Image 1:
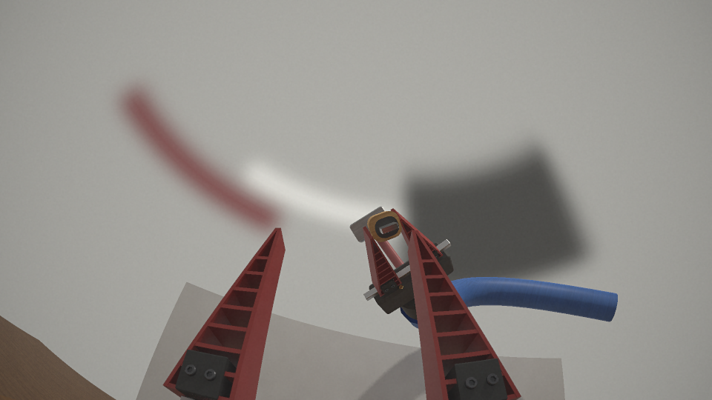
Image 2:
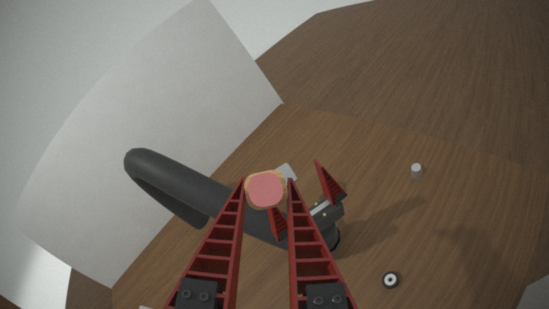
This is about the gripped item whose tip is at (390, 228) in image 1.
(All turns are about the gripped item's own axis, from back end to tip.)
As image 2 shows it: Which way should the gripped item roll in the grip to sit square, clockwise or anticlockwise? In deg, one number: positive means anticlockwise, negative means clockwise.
-12
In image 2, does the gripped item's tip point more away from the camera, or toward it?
away
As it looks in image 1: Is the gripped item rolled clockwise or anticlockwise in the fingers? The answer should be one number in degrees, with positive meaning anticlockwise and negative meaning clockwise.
-12
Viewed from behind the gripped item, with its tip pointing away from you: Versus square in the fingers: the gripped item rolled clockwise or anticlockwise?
anticlockwise
